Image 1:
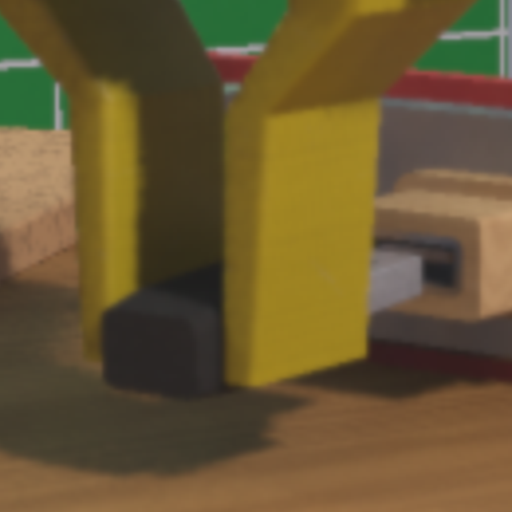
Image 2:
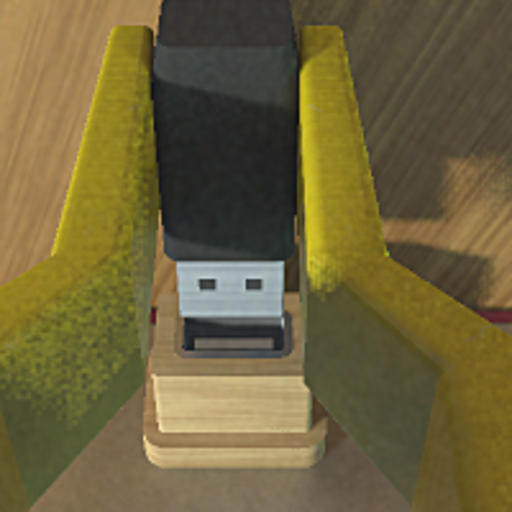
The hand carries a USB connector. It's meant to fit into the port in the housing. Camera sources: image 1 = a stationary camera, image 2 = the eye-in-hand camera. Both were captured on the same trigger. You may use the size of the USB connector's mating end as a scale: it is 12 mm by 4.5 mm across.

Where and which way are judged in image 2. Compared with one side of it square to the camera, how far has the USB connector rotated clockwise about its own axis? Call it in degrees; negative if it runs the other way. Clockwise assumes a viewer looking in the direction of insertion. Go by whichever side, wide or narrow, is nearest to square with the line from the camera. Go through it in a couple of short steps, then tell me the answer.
Across its tip, its midline runs from [181, 302] to [283, 302]
Square to the camera, that would run from [181, 303] to [283, 300]
So it's rolled about 2° clockwise
So: 2
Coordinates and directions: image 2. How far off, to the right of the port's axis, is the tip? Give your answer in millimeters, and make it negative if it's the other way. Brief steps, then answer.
Tip at [232, 302], port at [233, 333]
Gap along the axis ≈ 6.5 mm
Pushed straight in, it lands at [232, 333]
Its miss has a component of 0.8 px left
Scale that way ≈ 8.22 px/mm
Offset = 0.8 / 8.22 = 0.1 mm
So: -0.1
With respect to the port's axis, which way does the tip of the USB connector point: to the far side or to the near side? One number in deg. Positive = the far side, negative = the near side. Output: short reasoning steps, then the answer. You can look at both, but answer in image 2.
If it were straight, the USB connector would be seen about 35° from end-on
It's seen about 40° from end-on
Its tail end leans 40 - 35 = 5° to the far side, so its tip points to the near side
So: -5
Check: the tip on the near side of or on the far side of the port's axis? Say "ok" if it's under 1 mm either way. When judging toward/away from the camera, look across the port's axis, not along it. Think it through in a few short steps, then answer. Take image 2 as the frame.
Image 2: tip at [232, 302], port at [233, 333]
Image 1: tip at [377, 269], port at [410, 262]
Let g be the gap along the axis, d the offset away from image 2's camera, and s the offset to the right in image 2
s ≈ -0.1 mm
In image 2 it looks 3.6 mm out along the axis: 0.56 g + 0.83 d = 3.6
In image 1 it looks 0.0 mm across the axis (down is positive): 0.97 d - 0.26 s = 0.0
Solving: g = 6.5 mm, d = 0.0 mm
So: ok
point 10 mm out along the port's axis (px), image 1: [358, 274]
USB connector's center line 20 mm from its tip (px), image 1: [270, 309]
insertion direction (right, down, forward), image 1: [0.54, -0.14, 0.83]
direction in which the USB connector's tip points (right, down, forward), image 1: [0.54, -0.21, 0.81]
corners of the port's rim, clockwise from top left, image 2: [184, 316], [283, 316], [284, 350], [182, 350]
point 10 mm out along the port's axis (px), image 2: [232, 283]
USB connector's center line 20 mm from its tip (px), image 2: [228, 178]
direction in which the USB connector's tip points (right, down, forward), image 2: [0.00, 0.80, 0.60]
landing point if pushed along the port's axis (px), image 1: [411, 261]
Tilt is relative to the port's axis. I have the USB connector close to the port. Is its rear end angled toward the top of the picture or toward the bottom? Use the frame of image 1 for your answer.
Bottom
